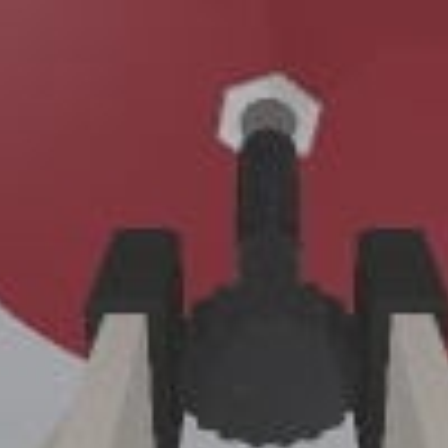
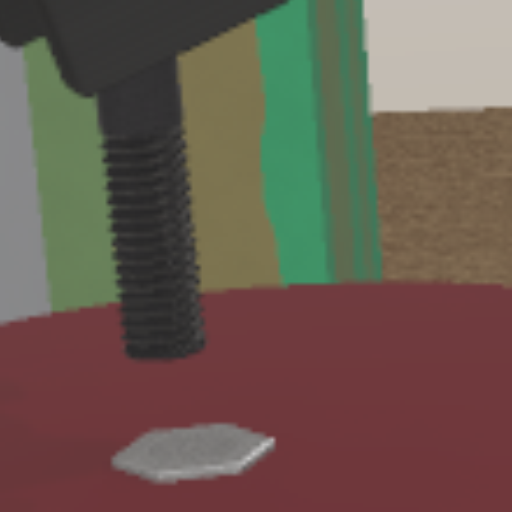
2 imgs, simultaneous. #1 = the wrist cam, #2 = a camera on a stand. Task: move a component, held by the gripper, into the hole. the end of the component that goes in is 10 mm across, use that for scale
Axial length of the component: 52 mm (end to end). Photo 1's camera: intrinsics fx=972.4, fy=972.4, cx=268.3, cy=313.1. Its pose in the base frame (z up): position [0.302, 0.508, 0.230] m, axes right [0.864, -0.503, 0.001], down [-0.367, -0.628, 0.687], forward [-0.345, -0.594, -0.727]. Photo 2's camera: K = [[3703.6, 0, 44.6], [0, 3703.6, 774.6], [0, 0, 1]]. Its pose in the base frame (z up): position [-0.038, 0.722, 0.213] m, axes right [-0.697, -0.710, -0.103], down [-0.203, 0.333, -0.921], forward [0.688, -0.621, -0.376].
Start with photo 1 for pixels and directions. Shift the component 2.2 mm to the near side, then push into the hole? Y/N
No. That move goes the wrong way. Move the component 2.2 mm to the far side. Then guide it straight in.
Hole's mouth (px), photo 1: (268, 123)
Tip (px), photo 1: (267, 152)
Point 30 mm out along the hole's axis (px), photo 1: (268, 231)
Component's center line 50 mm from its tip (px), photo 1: (268, 373)
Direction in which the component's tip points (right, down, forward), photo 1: [0.00, -0.68, 0.73]
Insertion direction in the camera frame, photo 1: [0.00, -0.69, 0.73]
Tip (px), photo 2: (165, 350)
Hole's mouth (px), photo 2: (192, 447)
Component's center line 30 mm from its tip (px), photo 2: (138, 93)
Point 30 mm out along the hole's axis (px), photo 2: (169, 196)
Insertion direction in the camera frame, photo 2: [0.10, 0.92, 0.38]
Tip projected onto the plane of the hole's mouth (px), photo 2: (174, 450)
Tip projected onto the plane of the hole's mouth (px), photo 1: (267, 112)
